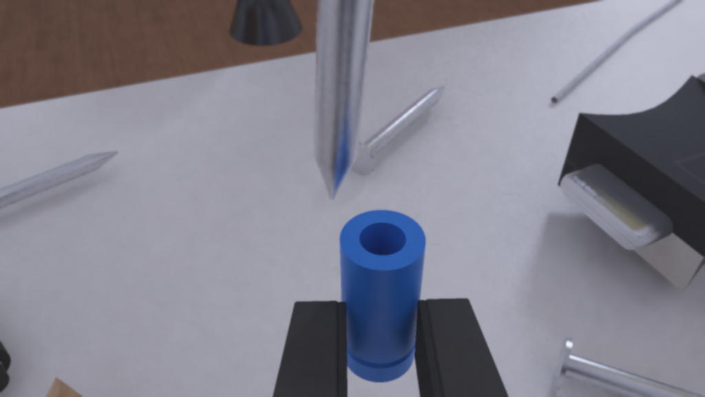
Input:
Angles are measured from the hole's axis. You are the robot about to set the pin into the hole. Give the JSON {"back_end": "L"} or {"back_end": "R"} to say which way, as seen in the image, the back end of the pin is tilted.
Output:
{"back_end": "R"}
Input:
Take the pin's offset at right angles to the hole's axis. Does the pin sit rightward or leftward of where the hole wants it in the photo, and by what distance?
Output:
Leftward, 6 mm
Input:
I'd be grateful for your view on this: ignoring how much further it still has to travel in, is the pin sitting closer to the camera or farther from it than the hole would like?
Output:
farther
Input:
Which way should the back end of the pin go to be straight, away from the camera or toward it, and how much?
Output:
Away from the camera, 7 degrees.
